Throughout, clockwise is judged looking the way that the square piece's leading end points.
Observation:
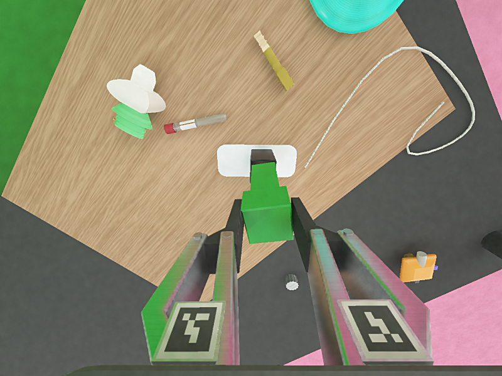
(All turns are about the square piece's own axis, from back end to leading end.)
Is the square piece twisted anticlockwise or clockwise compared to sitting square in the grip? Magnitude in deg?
7 deg anticlockwise
